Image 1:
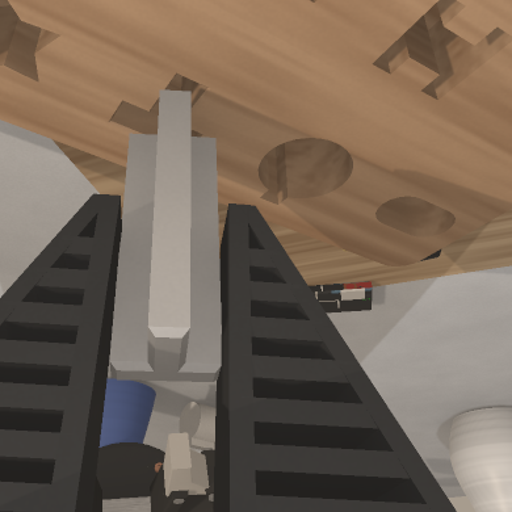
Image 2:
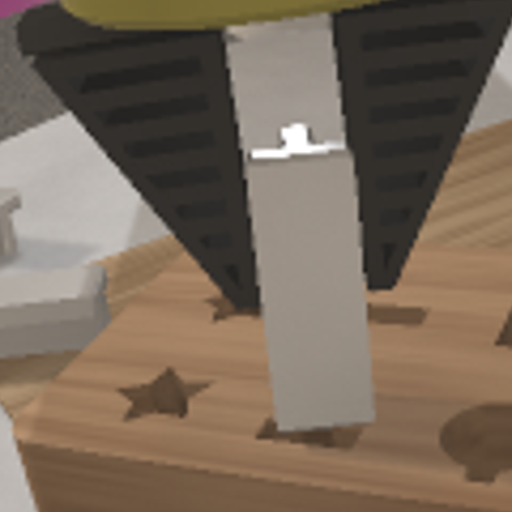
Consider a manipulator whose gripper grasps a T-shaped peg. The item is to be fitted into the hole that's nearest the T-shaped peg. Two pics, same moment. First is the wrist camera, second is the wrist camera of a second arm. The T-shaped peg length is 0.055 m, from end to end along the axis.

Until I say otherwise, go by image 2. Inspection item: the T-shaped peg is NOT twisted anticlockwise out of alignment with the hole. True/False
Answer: False

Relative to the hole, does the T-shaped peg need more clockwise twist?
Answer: Yes.

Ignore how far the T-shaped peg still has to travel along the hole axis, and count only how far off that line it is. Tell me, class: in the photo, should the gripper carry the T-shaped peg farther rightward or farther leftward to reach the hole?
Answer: It should carry it farther leftward.

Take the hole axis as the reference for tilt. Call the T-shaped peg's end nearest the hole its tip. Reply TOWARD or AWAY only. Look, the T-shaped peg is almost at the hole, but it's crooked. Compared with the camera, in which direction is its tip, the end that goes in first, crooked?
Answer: TOWARD

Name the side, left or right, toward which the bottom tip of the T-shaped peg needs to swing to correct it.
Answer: right

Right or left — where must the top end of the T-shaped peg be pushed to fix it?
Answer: It must be pushed to the left.
